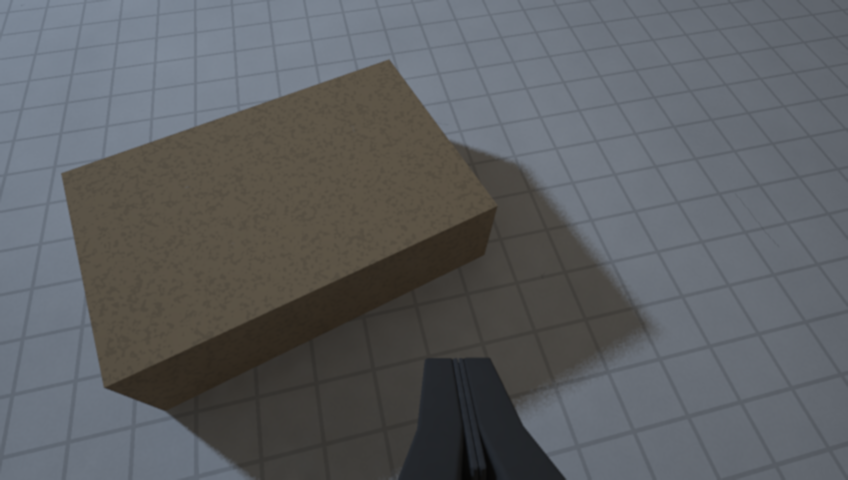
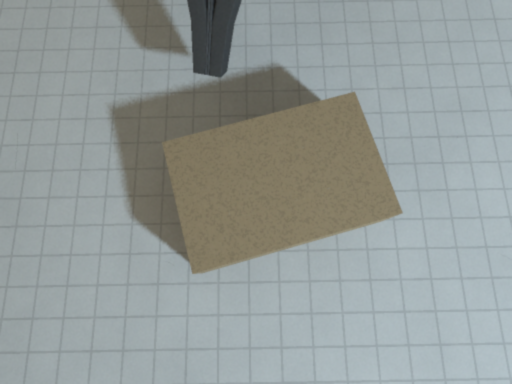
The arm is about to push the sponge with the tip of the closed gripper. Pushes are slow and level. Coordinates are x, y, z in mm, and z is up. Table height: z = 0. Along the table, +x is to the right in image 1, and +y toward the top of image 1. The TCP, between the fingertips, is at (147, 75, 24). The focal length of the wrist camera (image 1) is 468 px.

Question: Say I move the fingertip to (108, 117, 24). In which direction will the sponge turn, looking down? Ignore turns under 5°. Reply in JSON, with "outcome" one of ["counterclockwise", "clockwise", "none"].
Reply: {"outcome": "none"}

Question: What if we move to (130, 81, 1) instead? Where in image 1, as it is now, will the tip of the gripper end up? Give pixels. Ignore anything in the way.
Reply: (391, 385)

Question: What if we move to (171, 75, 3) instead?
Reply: (536, 405)
